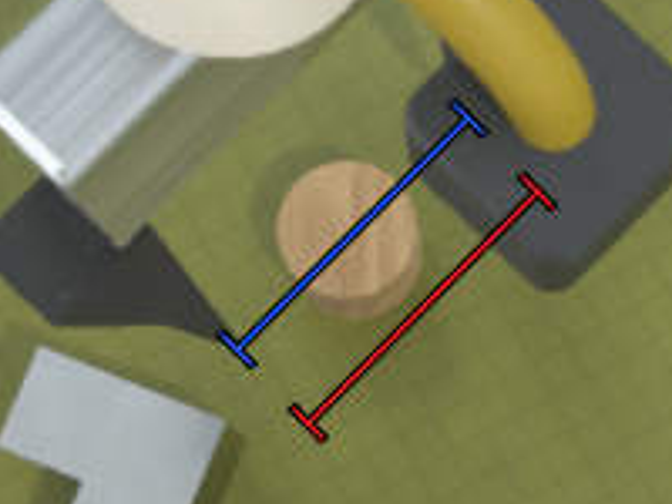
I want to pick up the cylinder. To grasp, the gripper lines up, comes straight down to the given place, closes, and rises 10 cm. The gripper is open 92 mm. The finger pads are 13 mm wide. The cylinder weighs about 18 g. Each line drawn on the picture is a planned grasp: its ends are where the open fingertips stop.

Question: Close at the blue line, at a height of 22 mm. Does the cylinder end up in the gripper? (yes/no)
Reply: yes
